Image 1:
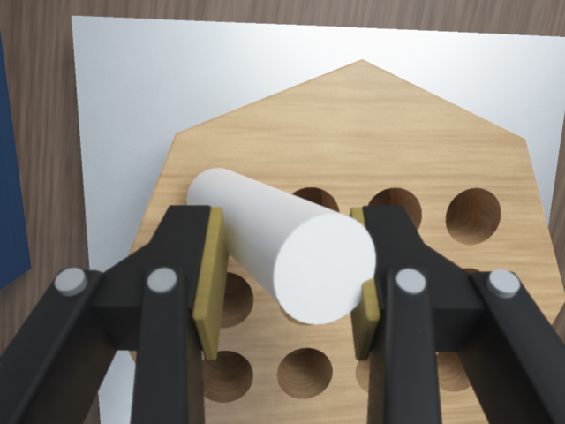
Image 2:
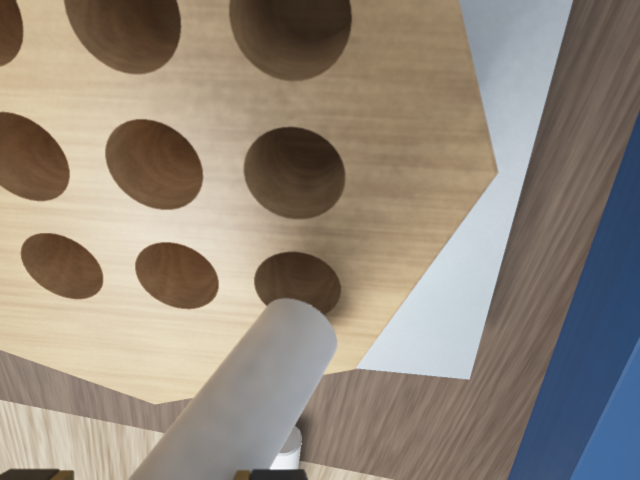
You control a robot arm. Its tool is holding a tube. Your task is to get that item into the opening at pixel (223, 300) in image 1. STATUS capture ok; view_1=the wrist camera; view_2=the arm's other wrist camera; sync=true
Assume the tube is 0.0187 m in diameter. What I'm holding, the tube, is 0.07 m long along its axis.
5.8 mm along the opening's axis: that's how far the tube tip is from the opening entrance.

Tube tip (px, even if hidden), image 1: (216, 198)
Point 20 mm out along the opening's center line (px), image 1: (221, 327)
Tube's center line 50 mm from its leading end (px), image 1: (280, 239)
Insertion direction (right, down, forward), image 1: [-0.10, -0.20, 0.98]
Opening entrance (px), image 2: (294, 175)
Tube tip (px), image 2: (301, 328)
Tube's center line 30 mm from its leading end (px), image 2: (228, 436)
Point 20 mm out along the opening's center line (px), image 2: (274, 232)
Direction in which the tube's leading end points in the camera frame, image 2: [0.41, -0.51, 0.75]
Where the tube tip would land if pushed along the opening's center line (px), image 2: (305, 311)
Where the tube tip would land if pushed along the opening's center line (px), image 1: (217, 195)
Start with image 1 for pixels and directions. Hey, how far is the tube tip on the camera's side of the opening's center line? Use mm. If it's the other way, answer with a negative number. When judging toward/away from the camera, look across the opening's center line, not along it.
35.2
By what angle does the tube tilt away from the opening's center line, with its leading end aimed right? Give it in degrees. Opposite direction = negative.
-17
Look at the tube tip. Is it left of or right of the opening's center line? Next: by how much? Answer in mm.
Left, 6.4 mm
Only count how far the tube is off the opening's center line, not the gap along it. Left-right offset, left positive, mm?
6.4 mm
